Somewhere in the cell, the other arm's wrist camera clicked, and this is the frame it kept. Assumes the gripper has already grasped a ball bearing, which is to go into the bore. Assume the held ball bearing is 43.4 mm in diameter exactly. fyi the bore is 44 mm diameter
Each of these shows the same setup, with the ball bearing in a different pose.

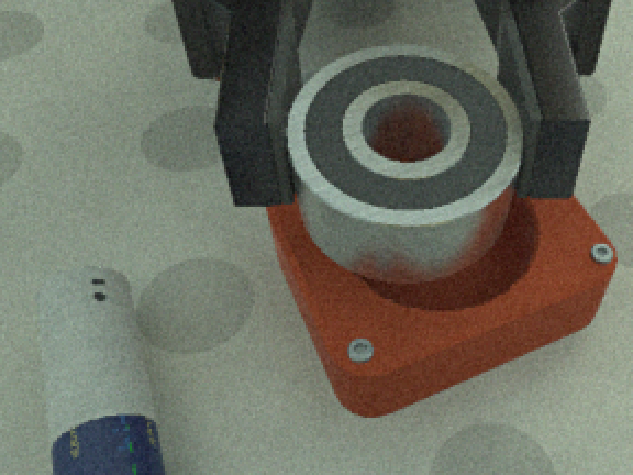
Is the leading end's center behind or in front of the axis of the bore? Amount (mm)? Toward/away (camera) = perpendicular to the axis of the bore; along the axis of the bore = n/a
in front, 2 mm

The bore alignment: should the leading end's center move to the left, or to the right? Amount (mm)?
right, 8 mm

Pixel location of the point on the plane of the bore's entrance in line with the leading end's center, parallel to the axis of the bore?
[404, 231]

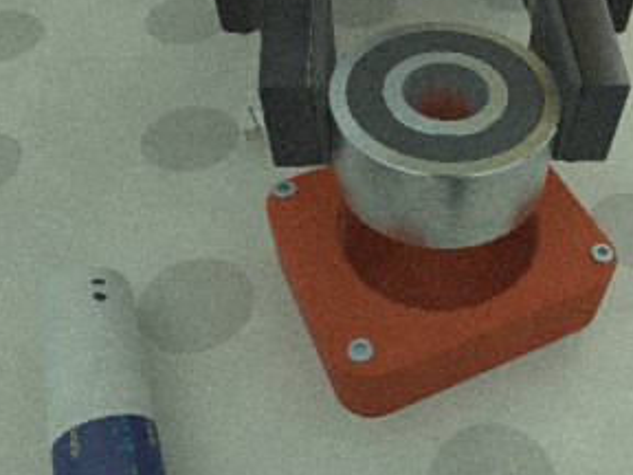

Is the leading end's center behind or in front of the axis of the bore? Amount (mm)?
behind, 3 mm

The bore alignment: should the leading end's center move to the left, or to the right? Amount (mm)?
0 mm

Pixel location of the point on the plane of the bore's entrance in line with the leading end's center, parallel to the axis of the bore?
[437, 215]

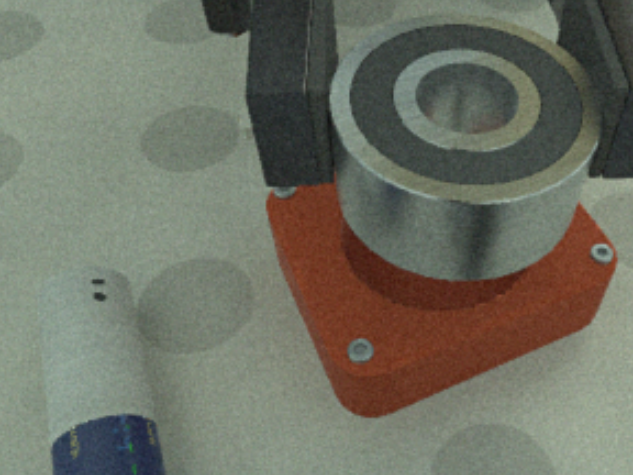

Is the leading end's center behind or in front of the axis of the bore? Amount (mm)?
in front, 12 mm

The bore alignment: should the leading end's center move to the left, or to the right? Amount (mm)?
left, 3 mm

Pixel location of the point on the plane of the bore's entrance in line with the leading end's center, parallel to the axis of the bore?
[448, 270]

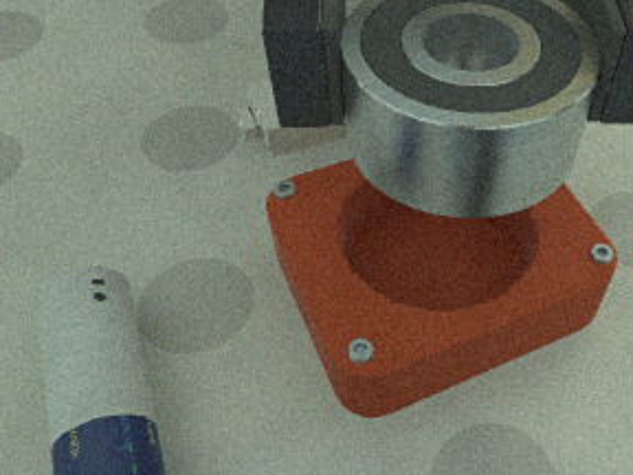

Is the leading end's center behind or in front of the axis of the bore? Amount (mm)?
in front, 2 mm

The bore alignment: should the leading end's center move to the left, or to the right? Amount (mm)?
left, 3 mm

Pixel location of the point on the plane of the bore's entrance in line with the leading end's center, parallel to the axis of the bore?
[453, 231]

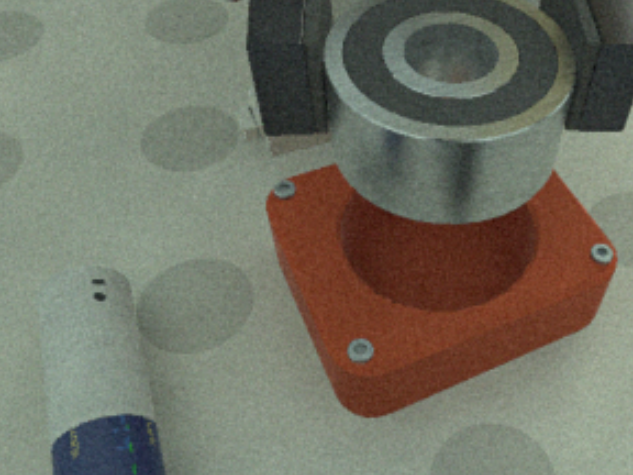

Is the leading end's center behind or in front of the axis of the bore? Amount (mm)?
0 mm

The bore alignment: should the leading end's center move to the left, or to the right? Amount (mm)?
0 mm

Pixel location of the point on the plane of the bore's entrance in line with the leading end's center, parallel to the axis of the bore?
[438, 224]

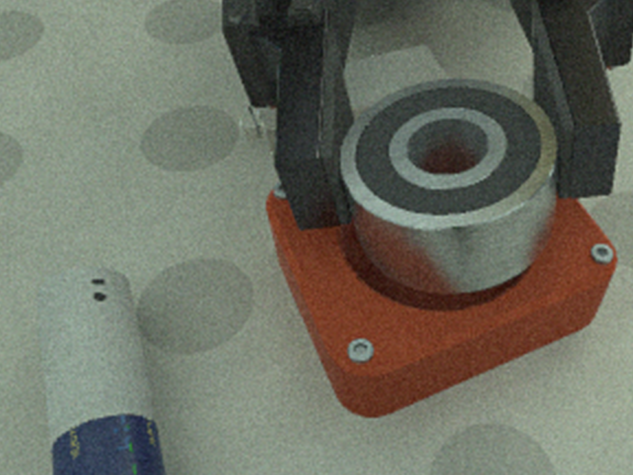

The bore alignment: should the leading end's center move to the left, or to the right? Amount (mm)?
left, 3 mm

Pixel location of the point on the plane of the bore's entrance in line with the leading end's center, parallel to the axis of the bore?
[454, 225]

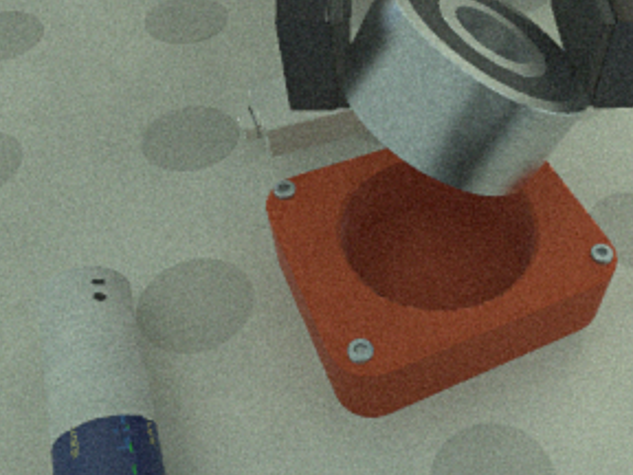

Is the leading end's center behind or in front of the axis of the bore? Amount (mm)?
behind, 6 mm

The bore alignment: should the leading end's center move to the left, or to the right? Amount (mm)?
right, 1 mm

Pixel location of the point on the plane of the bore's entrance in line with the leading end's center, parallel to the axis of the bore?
[435, 205]
